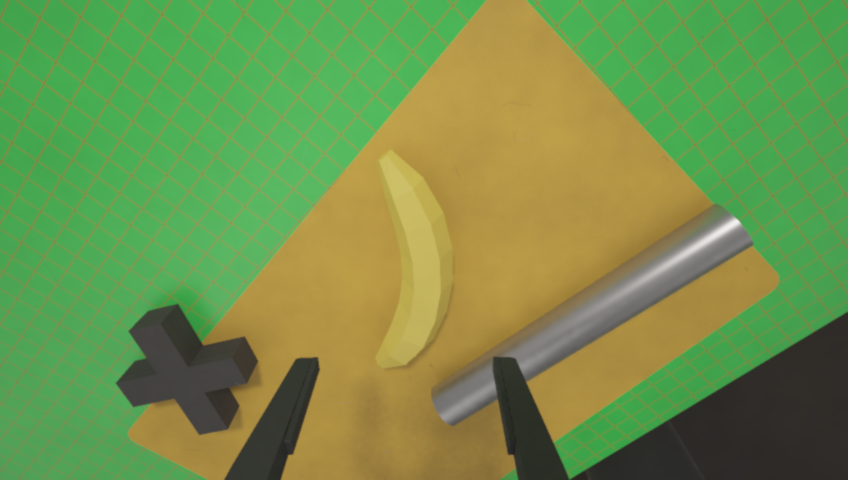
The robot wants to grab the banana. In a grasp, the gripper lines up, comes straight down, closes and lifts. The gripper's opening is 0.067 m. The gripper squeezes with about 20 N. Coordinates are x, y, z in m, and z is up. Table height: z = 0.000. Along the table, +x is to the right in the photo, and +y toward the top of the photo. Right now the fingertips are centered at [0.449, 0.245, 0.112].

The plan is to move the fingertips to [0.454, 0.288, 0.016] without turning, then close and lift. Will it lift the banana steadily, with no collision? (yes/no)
no

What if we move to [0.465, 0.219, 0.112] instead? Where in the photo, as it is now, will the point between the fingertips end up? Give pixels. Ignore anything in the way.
[445, 411]

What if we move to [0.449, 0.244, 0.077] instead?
[409, 310]

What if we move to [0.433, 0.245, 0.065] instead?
[377, 295]

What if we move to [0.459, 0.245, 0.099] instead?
[429, 341]

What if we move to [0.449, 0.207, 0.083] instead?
[410, 383]

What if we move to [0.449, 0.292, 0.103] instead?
[404, 242]

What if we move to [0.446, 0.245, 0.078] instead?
[403, 311]

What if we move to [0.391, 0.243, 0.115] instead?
[253, 369]
